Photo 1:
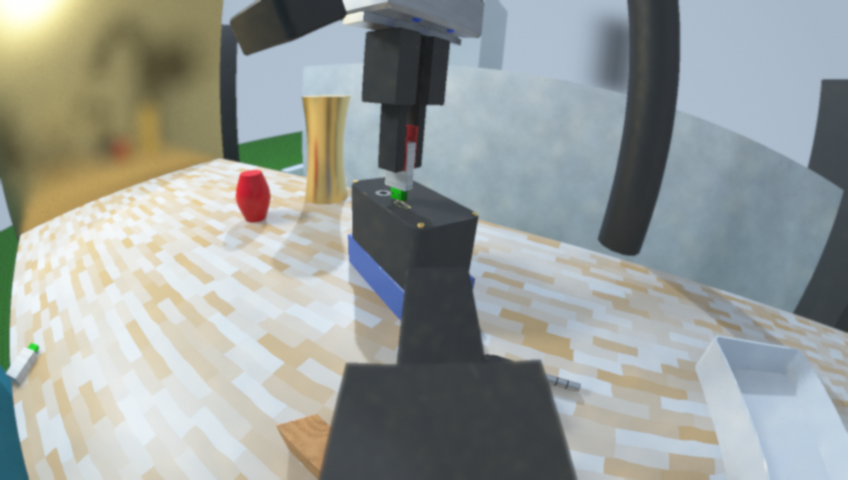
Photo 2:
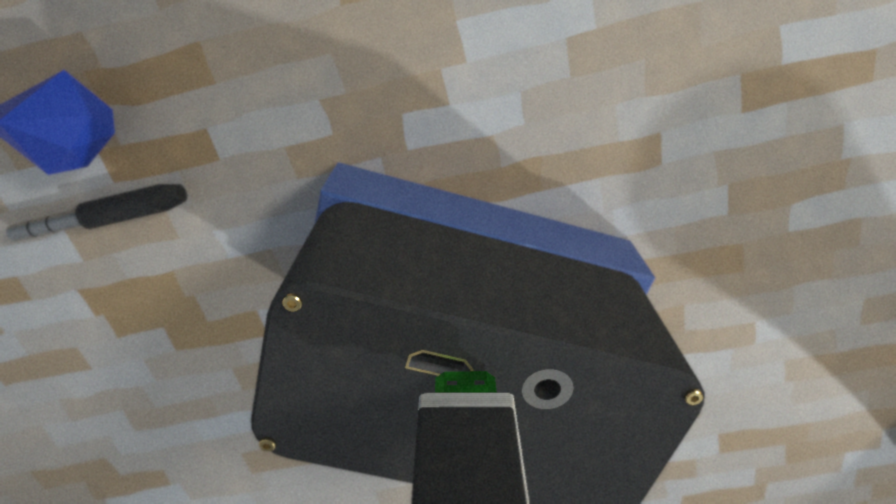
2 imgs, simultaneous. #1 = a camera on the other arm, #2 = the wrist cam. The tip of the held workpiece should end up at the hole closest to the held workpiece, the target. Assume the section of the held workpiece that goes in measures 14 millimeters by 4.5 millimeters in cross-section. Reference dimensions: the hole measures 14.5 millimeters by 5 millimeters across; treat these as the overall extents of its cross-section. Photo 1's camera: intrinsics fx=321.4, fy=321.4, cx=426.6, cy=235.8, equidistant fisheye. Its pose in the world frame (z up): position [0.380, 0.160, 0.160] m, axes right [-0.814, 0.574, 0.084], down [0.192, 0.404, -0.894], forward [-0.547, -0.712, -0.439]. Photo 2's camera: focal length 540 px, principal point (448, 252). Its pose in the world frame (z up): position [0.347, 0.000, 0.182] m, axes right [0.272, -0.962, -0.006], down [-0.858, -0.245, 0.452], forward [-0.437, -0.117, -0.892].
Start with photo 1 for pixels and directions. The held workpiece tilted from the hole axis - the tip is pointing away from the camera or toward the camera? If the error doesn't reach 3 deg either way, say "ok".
ok
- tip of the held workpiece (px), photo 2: (465, 378)
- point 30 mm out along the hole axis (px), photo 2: (437, 467)

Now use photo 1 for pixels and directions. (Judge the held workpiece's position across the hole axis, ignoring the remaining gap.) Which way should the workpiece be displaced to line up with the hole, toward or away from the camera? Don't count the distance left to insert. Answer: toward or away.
toward
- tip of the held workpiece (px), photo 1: (397, 198)

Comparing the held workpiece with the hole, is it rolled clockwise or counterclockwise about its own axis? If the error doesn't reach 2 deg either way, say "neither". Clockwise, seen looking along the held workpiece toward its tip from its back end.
counterclockwise

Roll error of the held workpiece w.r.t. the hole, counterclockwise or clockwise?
counterclockwise
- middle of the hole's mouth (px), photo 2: (440, 365)
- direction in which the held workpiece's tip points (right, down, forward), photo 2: [0.01, -0.45, 0.89]
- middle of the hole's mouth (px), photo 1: (401, 204)
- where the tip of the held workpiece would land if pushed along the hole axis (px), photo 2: (465, 372)
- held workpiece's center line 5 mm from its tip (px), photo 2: (465, 392)
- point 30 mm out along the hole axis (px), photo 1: (404, 162)
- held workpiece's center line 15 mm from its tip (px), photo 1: (398, 178)
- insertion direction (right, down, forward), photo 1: [-0.08, 0.89, 0.44]
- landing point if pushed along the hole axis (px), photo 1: (397, 201)
